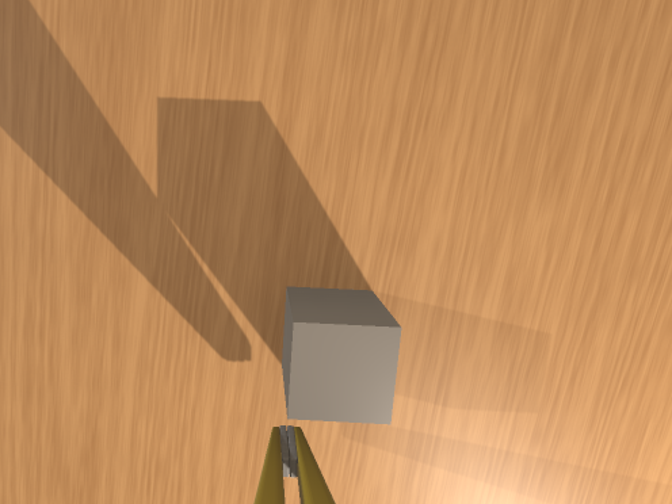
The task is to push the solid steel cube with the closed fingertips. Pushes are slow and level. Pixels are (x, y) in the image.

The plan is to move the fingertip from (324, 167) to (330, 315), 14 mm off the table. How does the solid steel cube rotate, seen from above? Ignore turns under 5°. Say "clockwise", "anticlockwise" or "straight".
straight

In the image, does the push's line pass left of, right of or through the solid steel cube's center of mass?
Through it
